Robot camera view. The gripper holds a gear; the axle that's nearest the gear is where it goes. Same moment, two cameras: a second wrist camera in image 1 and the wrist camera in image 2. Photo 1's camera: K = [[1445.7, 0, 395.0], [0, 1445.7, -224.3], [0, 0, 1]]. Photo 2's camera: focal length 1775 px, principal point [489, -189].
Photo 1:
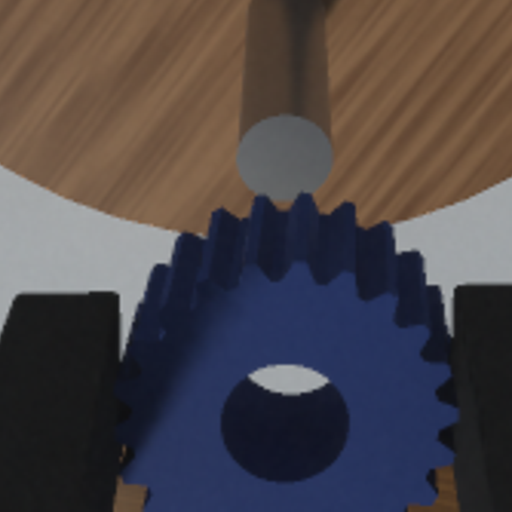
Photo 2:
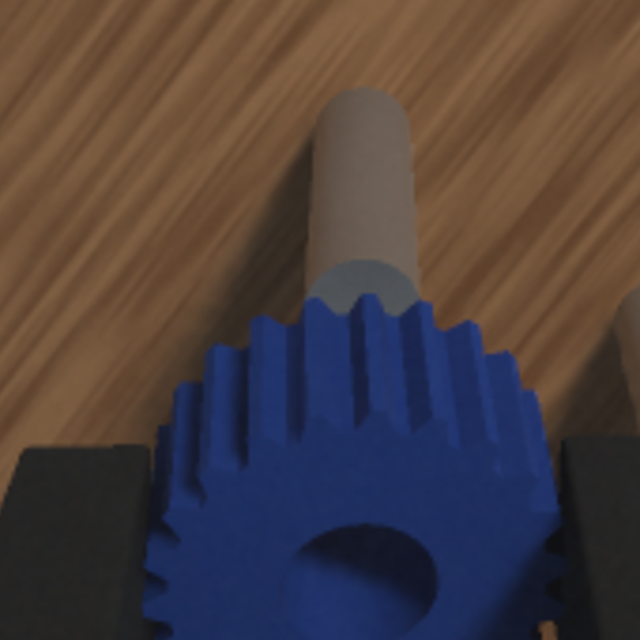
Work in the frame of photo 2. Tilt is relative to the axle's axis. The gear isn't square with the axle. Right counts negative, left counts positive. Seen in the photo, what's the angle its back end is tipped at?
-2°

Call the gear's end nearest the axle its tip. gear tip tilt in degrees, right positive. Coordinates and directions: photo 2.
-2

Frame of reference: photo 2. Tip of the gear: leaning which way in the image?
Left

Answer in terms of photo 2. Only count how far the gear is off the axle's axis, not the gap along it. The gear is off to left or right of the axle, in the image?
Left

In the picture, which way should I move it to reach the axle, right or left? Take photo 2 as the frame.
right

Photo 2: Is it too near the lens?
Yes

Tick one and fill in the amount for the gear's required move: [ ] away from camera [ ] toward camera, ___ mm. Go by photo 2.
Away from camera, 3.8 mm

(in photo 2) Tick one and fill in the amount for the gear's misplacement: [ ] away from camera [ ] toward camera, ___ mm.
Toward camera, 3.8 mm

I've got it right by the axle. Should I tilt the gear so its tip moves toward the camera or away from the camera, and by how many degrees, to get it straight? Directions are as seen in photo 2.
Tip away from the camera, 5°
